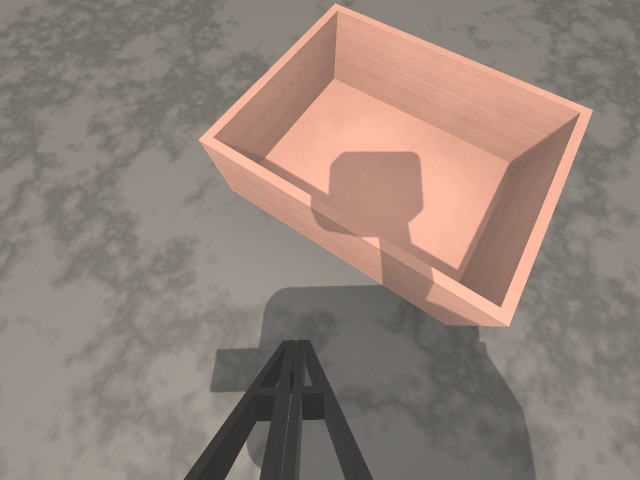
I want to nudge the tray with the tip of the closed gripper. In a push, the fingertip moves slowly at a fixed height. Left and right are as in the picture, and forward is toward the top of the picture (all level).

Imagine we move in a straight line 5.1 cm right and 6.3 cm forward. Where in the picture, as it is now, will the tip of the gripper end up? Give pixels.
(403, 211)

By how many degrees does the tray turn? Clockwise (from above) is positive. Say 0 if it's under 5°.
-19

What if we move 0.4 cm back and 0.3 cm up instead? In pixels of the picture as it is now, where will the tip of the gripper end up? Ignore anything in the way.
(295, 360)

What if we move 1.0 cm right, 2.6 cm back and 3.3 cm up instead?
(322, 474)

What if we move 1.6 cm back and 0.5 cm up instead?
(293, 398)
